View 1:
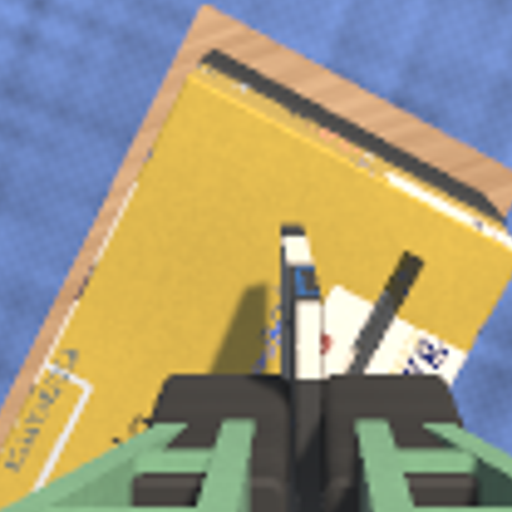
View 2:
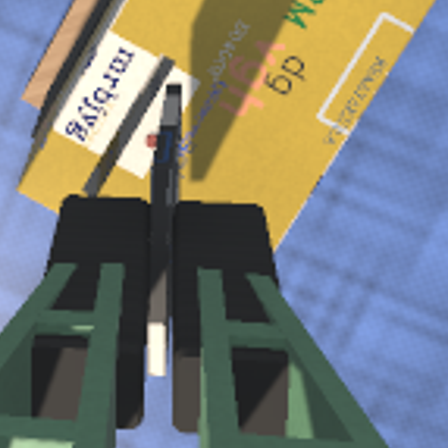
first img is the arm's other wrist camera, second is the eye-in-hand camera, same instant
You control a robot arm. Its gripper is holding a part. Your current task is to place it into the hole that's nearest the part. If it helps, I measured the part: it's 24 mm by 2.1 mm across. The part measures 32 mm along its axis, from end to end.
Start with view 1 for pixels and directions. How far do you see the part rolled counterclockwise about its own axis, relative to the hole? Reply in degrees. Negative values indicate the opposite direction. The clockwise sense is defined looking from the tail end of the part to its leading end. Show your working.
Across its leading end, its midline runs from (280, 347) to (302, 347)
Matched to the hole, that would run from (282, 342) to (301, 352)
So it's rolled about 28° counterclockwise
So: 28
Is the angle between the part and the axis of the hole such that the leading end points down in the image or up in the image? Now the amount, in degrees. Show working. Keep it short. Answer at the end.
Leading end at (291, 347)
30 mm back along its center line: (307, 444)
If it were straight, that would be at (285, 433)
The difference has a component of 11.8 px down in the image
At about 12.28 px/mm, that's 11.8 / 12.28 = 1.0 mm
Its tail end leans asin(1.0 / 30) = 2° that way, so its leading end points up in the image
So: 2° up
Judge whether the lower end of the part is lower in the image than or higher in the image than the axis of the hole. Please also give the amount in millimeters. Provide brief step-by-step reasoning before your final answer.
Leading end at (291, 347), hole at (357, 361)
Gap along the axis ≈ 6.7 mm
Pushed straight in, it lands at (292, 332)
Its miss has a component of 28.2 px up in the image
Scale that way ≈ 9.7 px/mm
Offset = 28.2 / 9.7 = 2.9 mm
So: 2.9 mm higher
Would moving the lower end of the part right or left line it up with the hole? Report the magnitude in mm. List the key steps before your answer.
Leading end at (291, 347), hole at (357, 361)
Gap along the axis ≈ 6.7 mm
Pushed straight in, it lands at (292, 332)
Its miss has a component of 64.7 px left
Scale that way ≈ 9.94 px/mm
Offset = 64.7 / 9.94 = 6.5 mm
So: 6.5 mm right
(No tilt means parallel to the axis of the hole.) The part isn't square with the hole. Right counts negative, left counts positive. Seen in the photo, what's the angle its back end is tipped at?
-3°
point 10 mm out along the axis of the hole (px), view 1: (359, 385)
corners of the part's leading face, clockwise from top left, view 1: (280, 224), (302, 224), (302, 465), (281, 465)
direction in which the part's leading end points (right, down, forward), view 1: [-0.05, -0.30, 0.95]
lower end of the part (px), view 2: (172, 166)
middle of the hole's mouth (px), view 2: (127, 127)
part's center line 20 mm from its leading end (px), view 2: (164, 227)
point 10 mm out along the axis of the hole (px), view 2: (125, 153)
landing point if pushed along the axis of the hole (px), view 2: (172, 148)
